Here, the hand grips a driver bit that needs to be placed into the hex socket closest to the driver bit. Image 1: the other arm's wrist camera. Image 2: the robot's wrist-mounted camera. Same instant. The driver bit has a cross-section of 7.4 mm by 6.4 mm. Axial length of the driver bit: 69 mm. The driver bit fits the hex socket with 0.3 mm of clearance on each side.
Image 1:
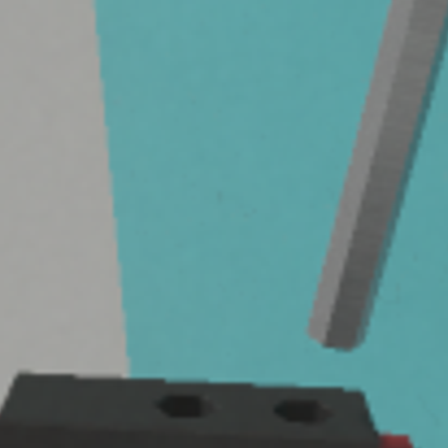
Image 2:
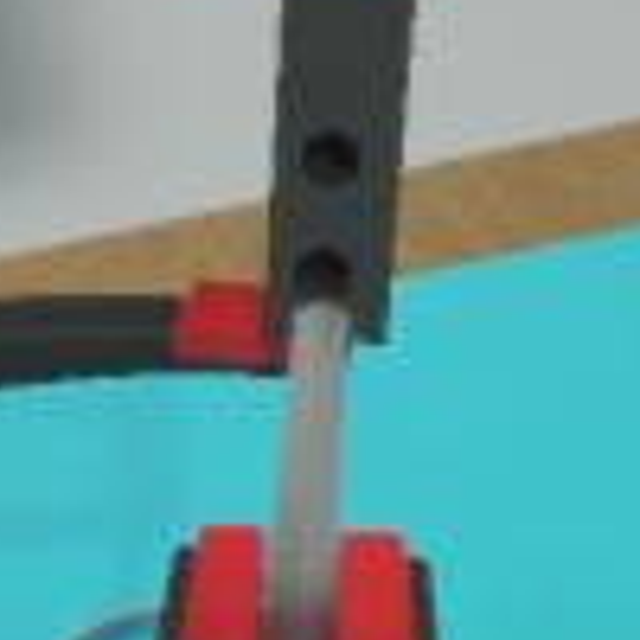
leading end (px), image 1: (334, 341)
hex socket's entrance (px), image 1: (303, 410)
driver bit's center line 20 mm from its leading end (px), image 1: (375, 185)
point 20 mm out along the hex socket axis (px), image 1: (317, 259)
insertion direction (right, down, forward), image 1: [-0.04, 0.94, 0.34]
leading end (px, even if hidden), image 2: (321, 325)
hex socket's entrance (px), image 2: (322, 277)
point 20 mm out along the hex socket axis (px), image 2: (321, 331)
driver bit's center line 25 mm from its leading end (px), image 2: (313, 436)
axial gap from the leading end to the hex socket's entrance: 9.6 mm
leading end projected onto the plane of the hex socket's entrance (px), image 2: (322, 299)
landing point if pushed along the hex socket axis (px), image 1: (327, 411)
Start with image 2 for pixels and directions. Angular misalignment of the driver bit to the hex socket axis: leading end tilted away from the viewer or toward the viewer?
toward
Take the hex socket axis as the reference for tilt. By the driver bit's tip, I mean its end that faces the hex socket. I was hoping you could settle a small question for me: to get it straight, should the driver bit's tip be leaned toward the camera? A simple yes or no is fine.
No
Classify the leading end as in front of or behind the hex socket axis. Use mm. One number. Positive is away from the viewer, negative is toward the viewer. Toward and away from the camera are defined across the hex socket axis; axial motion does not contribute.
3.0
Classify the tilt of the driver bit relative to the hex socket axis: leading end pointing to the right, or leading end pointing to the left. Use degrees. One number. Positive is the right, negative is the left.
1
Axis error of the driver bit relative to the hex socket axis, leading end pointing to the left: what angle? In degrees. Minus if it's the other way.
-1
